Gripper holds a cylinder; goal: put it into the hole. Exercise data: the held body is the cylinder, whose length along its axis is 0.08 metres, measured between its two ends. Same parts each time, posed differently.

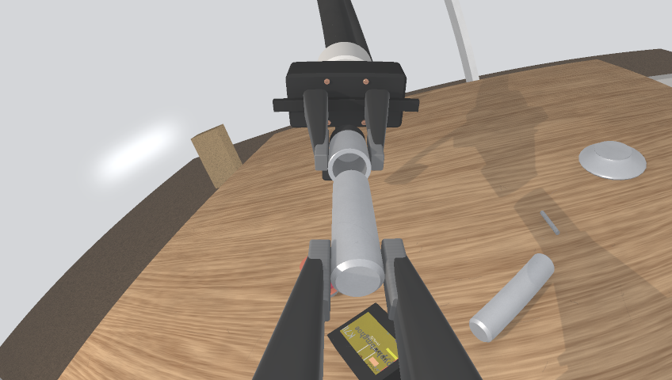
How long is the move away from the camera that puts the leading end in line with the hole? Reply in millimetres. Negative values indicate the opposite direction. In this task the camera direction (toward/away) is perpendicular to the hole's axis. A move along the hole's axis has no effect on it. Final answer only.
0

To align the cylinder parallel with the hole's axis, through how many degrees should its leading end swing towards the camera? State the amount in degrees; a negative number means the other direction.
0
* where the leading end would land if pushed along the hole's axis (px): (349, 168)

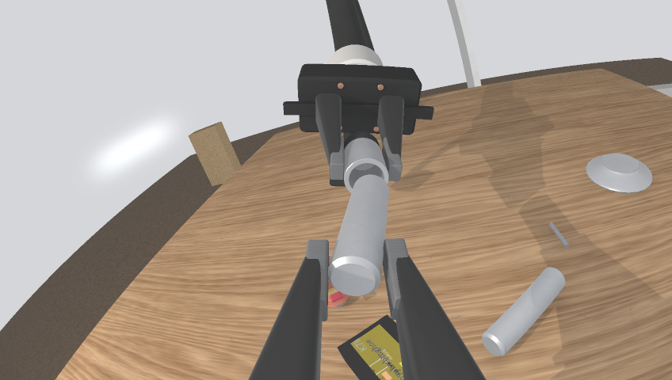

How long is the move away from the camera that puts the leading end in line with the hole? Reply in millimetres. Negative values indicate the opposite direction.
-1

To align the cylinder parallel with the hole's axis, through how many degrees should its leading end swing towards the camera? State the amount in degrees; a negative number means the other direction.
5
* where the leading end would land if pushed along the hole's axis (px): (369, 179)

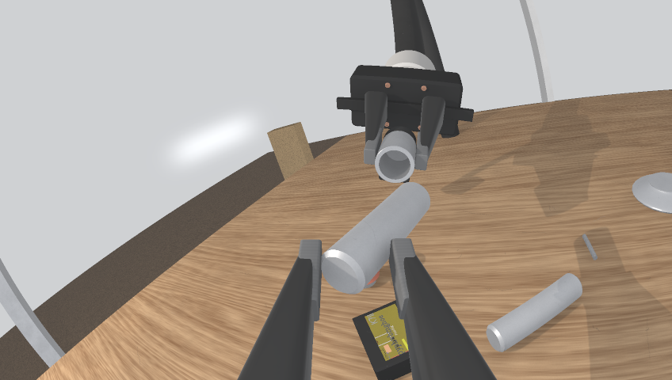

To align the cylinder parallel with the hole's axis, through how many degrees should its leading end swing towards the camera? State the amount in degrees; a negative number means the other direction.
1
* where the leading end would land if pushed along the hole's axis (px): (416, 168)

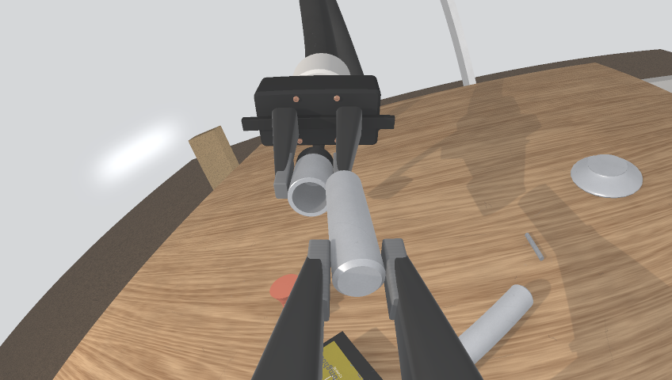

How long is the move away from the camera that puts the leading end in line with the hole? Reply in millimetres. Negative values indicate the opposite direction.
13

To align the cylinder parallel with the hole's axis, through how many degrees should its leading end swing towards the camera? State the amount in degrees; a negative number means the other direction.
0
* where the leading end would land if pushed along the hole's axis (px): (343, 182)

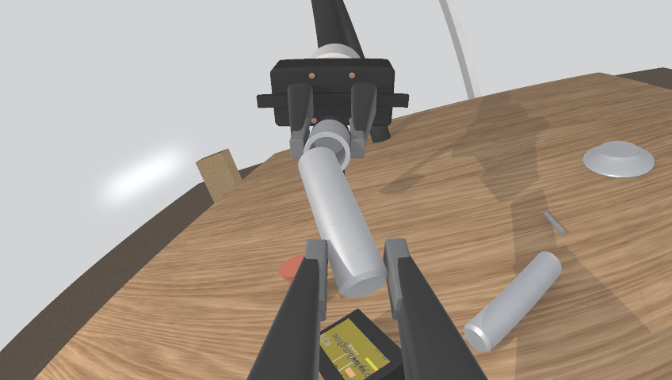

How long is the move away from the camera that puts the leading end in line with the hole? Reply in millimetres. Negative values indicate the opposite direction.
1

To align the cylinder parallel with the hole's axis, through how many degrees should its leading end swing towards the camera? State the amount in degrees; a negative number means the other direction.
-20
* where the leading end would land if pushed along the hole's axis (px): (318, 151)
